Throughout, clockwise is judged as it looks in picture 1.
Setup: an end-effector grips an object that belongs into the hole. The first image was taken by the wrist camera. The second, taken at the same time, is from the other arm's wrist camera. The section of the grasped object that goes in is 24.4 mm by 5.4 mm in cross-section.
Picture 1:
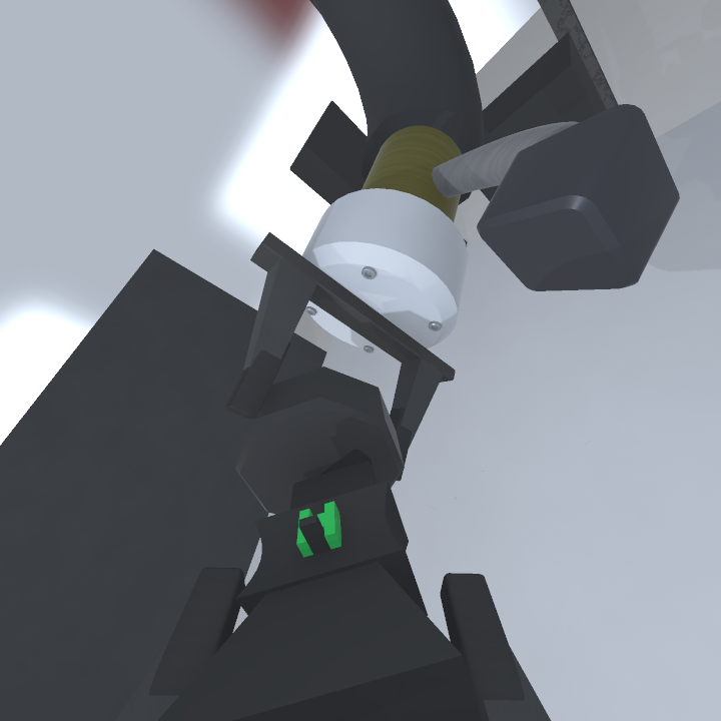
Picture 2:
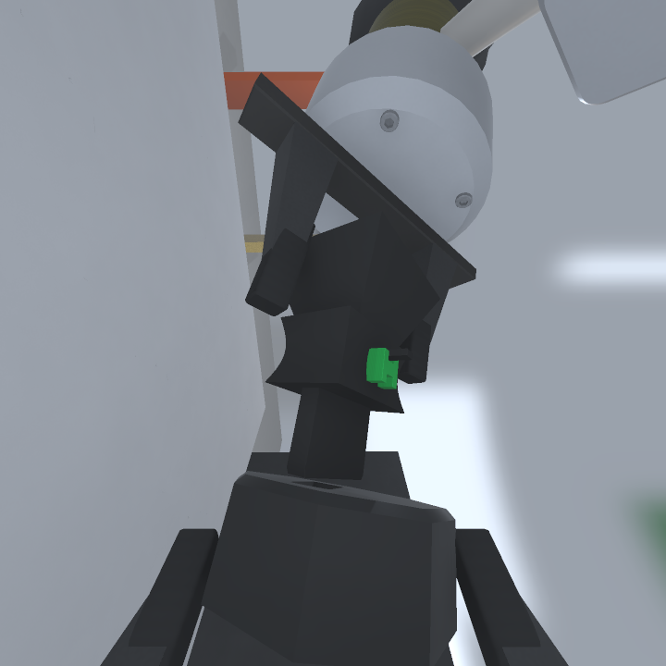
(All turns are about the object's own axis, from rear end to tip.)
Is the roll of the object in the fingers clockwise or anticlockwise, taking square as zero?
Anticlockwise
